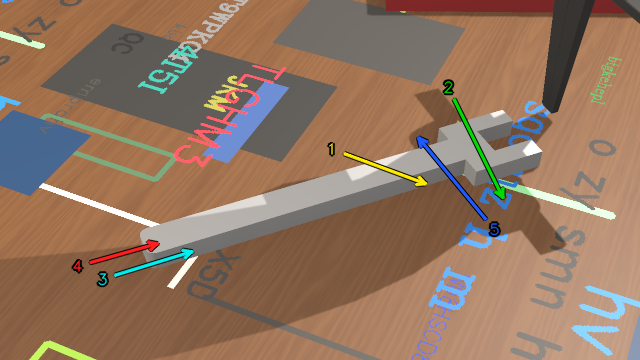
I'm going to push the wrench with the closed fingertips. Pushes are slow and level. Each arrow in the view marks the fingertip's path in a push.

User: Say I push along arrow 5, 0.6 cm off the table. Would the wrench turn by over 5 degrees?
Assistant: Yes
